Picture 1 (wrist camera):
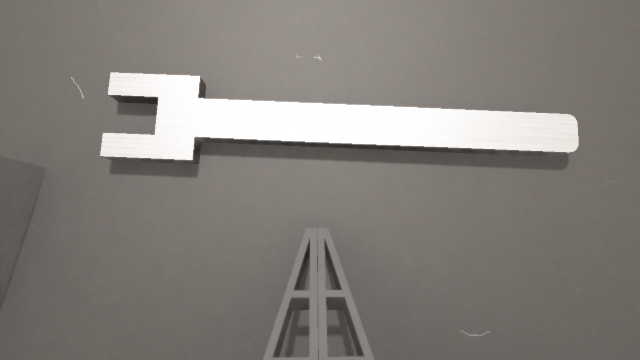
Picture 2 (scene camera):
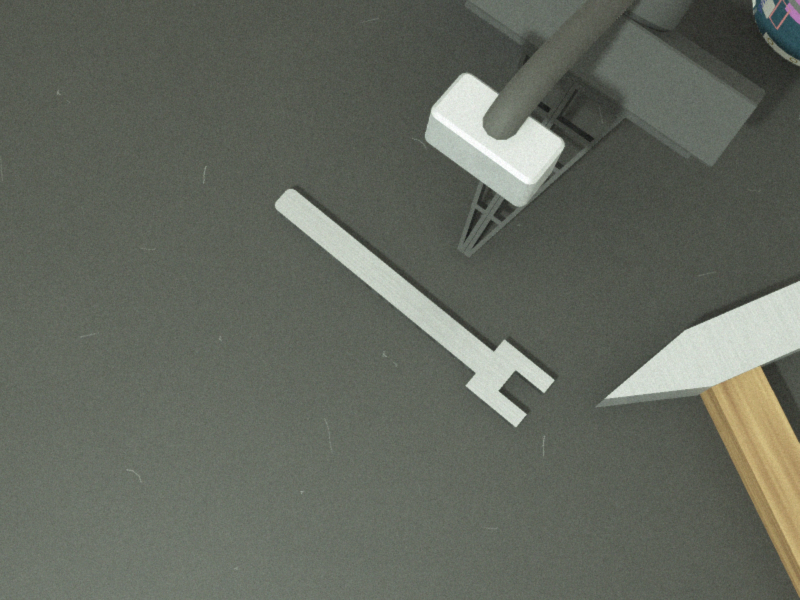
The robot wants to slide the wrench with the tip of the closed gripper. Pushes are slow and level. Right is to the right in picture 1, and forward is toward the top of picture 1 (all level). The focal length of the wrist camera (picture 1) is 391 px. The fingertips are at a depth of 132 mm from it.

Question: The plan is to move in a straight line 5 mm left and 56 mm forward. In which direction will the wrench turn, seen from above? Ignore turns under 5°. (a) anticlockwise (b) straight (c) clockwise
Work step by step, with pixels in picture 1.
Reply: The push goes from (317, 234) to (303, 75).
In picture 1, it goes mostly up.
The center of mass is at (319, 125).
The push's line passes left of the center of mass.
Pushing up, left of the center of mass, turns it clockwise.
Answer: c

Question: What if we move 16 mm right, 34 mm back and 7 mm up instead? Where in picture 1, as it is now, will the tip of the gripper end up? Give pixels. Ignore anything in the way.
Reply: (368, 347)
